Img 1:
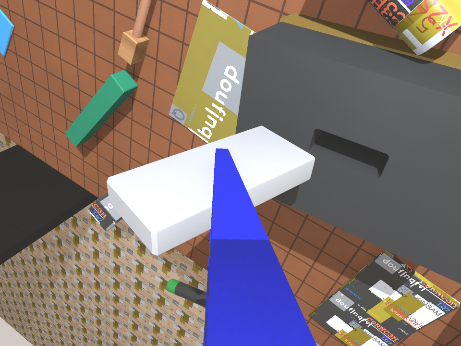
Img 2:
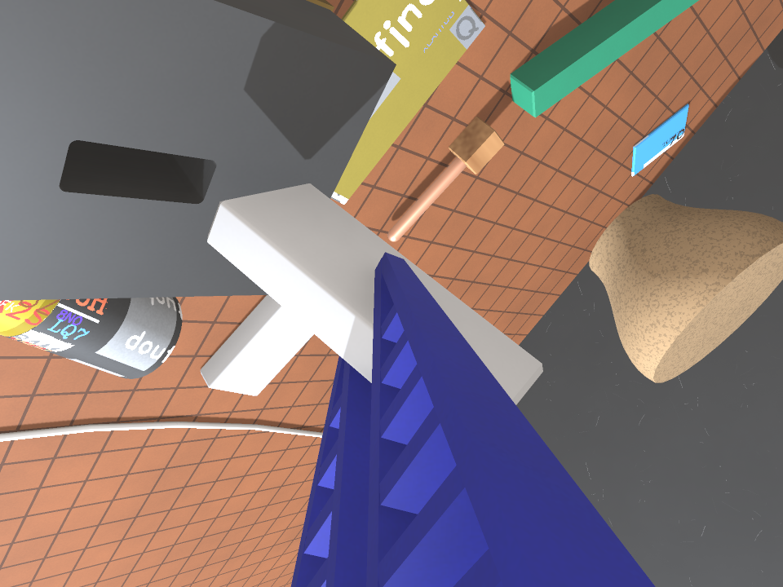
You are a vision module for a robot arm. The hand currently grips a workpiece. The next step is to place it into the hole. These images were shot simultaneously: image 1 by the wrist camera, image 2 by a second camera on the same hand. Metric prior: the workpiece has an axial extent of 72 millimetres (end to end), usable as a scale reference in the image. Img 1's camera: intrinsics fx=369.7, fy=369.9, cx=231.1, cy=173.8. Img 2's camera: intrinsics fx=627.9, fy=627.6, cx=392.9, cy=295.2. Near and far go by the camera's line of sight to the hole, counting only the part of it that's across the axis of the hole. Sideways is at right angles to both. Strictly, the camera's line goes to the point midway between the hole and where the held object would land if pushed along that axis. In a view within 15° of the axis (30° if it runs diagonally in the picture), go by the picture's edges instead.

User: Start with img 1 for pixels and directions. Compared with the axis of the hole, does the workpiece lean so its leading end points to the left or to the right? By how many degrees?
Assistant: 19 degrees right
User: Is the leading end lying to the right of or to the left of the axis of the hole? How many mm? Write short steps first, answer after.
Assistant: Leading end at (286, 150), hole at (346, 153)
Gap along the axis ≈ 12.3 mm
Pushed straight in, it lands at (297, 138)
Its miss has a component of 47.6 px to the left
Scale that way ≈ 2.35 px/mm
Offset = 47.6 / 2.35 = 20.3 mm
Answer: 20.3 mm left
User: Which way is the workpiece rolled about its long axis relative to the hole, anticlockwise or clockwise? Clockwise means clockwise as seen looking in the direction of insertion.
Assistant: anticlockwise
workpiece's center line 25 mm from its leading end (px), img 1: (241, 169)
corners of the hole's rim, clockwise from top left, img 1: (314, 127), (390, 155), (379, 179), (308, 151)
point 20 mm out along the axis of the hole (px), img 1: (331, 175)
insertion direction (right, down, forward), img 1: [0.51, -0.47, 0.72]
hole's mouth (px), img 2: (143, 175)
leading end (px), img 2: (259, 208)
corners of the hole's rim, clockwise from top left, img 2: (70, 138), (218, 161), (201, 204), (57, 191)
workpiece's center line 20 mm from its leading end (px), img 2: (322, 259)
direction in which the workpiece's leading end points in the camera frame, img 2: [-0.75, -0.61, 0.25]
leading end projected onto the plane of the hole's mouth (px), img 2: (236, 178)
